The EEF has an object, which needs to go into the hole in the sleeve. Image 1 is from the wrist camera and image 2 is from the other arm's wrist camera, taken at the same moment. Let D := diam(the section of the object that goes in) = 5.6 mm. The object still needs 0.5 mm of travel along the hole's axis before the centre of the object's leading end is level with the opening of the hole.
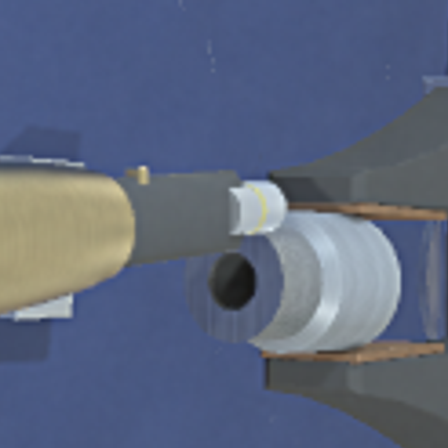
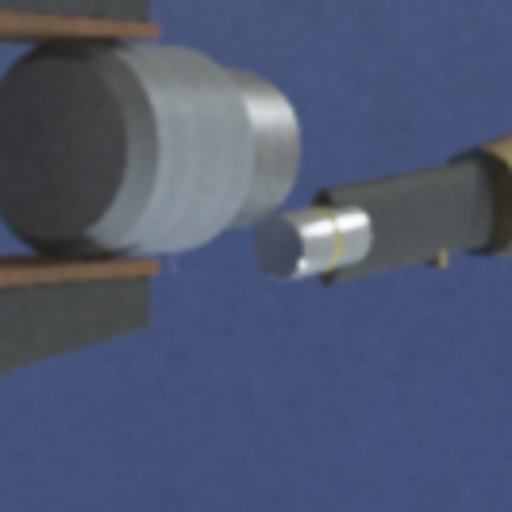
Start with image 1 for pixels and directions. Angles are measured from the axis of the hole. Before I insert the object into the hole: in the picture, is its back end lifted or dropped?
Dropped

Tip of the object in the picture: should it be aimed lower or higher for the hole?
lower

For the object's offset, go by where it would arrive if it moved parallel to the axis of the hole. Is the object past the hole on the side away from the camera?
No

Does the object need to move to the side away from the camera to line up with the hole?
Yes

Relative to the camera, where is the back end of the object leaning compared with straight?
Toward the camera

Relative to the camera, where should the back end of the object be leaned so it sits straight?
Away from the camera
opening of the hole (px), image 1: (232, 281)
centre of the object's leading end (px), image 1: (264, 206)
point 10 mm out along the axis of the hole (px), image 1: (177, 281)
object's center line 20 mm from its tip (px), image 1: (165, 217)
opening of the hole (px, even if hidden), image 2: (230, 149)
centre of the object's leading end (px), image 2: (278, 248)
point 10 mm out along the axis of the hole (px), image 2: (290, 149)
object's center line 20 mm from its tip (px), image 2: (405, 219)
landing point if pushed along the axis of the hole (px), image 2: (275, 248)
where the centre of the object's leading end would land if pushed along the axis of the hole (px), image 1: (266, 207)

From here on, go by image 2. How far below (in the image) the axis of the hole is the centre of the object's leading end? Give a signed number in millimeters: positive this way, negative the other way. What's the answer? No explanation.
+8.6

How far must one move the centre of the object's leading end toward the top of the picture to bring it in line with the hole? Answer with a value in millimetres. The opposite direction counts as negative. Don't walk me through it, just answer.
+8.6
